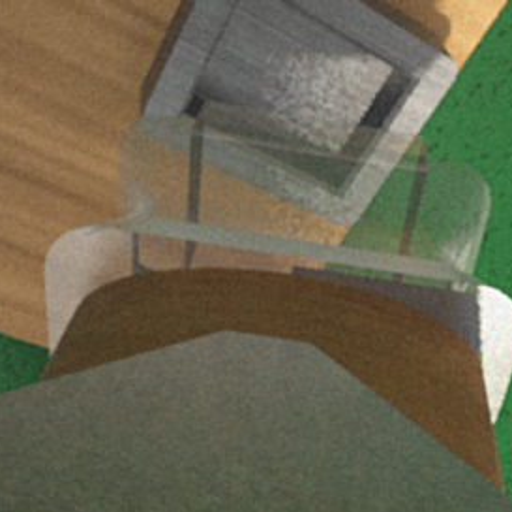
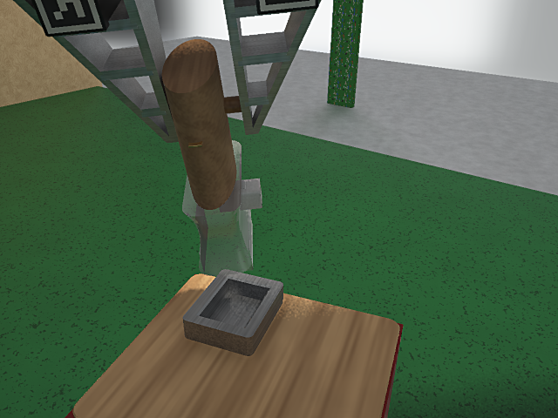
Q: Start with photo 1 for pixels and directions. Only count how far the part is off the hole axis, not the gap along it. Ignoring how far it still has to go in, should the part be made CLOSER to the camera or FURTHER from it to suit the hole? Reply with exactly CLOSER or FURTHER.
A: FURTHER
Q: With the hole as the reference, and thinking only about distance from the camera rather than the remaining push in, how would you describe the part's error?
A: Closer to the camera than the target
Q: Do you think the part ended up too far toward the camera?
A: Yes
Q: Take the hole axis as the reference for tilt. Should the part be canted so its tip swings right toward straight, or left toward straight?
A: Left
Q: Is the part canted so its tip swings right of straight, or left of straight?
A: Right
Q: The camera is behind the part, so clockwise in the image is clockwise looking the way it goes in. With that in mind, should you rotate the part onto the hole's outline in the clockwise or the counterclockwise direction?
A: Rotate it in the clockwise direction.
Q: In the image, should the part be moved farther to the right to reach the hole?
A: Yes
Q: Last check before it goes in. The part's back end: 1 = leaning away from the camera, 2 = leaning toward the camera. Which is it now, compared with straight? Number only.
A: 2
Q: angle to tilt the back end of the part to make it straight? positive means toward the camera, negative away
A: -11°
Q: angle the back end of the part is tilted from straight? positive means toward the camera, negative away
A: +11°
